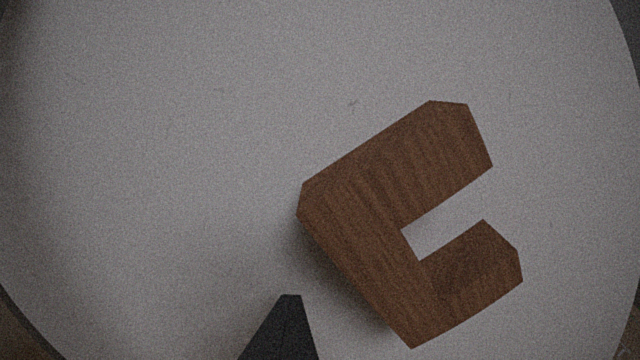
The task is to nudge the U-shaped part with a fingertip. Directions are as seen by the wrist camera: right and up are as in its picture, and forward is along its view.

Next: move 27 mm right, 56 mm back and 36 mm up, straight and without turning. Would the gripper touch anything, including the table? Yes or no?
No
